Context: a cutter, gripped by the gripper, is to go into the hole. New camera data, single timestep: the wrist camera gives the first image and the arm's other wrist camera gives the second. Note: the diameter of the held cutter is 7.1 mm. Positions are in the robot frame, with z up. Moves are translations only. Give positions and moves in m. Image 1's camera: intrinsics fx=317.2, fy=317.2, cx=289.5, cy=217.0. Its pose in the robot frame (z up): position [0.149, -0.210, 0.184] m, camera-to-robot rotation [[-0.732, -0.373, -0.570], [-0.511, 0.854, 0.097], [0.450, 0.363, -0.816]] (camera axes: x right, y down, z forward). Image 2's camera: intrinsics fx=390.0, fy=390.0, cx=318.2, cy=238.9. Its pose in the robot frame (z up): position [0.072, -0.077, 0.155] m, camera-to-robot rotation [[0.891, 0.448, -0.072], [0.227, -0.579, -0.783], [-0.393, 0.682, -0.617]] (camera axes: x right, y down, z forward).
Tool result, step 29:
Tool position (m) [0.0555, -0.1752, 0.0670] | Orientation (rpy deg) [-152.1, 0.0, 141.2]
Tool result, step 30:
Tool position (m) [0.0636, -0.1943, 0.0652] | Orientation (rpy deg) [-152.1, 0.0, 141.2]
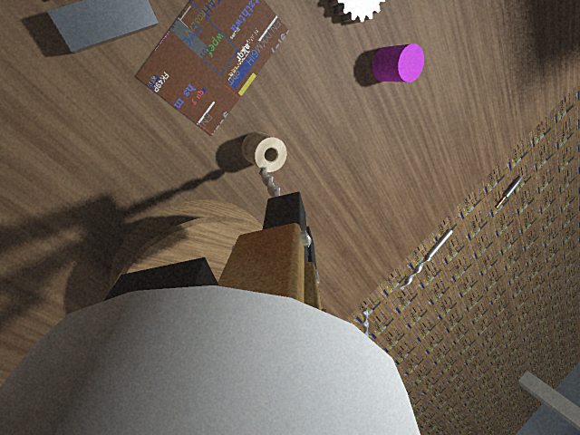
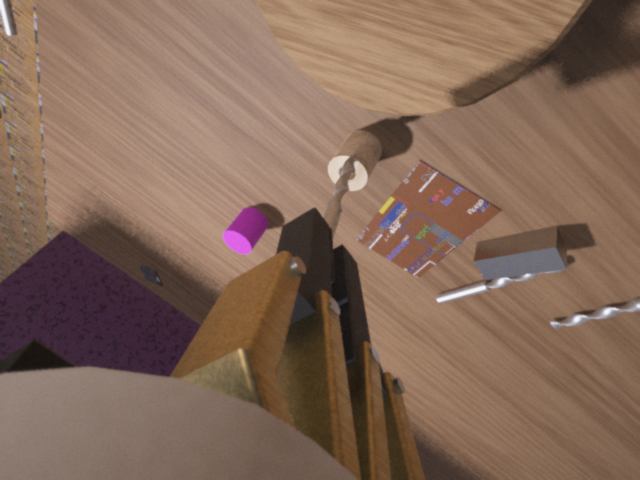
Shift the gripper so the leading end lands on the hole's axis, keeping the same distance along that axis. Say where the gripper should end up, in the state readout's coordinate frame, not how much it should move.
[0.0639, -0.2058, 0.0652]
